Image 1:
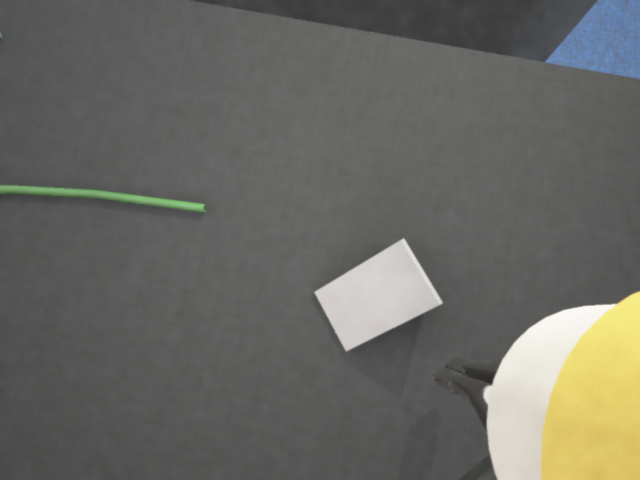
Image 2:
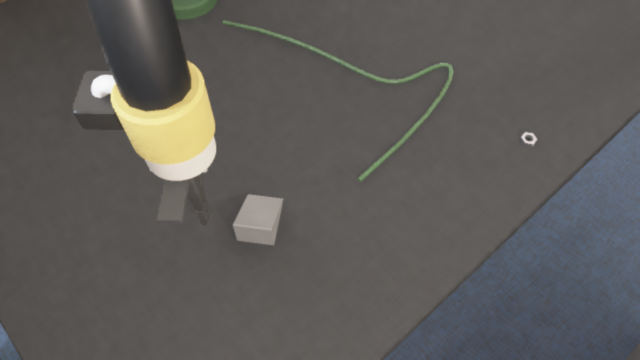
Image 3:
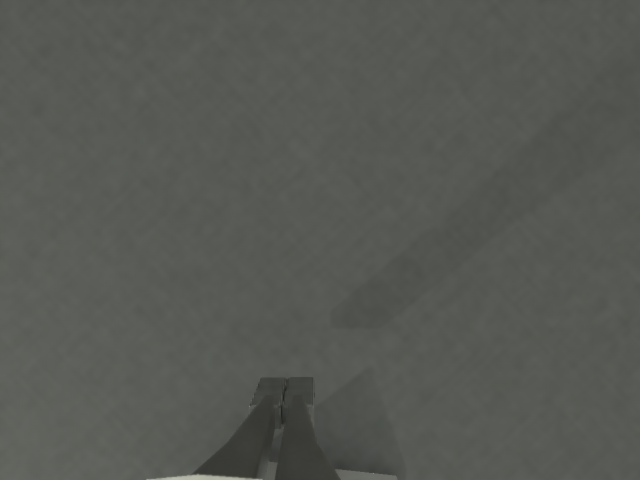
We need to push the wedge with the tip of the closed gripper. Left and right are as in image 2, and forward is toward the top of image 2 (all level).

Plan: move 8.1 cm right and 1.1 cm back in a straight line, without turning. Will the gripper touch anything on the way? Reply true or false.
true
